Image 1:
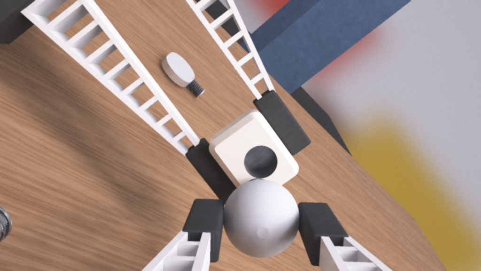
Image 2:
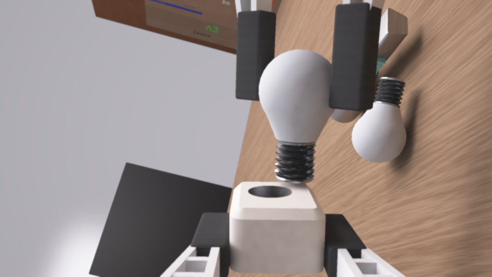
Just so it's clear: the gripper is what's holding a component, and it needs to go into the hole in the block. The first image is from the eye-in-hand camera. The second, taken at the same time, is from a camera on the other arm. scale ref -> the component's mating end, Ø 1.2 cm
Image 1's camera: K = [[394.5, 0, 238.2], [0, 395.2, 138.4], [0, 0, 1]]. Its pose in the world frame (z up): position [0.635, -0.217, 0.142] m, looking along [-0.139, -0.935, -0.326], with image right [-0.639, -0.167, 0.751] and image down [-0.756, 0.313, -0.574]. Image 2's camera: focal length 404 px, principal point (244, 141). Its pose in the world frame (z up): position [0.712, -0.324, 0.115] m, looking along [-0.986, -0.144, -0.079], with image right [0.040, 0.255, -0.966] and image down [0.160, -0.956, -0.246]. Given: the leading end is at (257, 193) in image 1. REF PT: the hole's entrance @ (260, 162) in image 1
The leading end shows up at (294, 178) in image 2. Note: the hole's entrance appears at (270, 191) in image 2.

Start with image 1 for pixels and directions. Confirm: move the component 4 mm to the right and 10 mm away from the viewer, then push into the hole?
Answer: Not yet. That move goes the wrong way. Swing the component's back end 2 deg to the right, pivoting on its leading end. Shift the component 4 mm to the right and 10 mm toward the viewer. Then slide it straight in.
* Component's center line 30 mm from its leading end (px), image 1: (261, 222)
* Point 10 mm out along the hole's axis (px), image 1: (263, 168)
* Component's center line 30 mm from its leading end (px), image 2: (299, 76)
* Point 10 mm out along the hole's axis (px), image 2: (270, 156)
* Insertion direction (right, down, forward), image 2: [0.00, 0.99, 0.16]
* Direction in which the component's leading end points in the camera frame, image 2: [-0.03, 0.98, 0.19]
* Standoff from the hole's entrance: 2 mm
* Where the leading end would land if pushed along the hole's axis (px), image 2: (294, 183)
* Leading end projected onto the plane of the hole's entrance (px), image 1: (257, 191)
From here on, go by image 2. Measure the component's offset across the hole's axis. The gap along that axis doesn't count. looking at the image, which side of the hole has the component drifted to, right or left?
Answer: right
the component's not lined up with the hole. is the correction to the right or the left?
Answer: to the left
